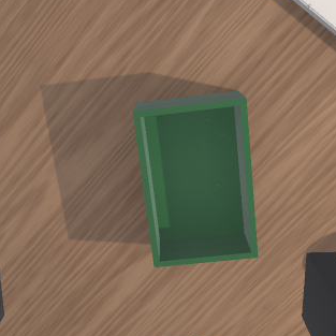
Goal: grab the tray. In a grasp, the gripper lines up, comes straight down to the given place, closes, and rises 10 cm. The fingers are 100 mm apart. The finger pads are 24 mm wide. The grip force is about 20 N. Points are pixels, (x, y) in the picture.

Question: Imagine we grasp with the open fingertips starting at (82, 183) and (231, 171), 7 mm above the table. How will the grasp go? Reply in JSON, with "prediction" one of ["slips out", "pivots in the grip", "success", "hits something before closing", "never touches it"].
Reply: {"prediction": "hits something before closing"}
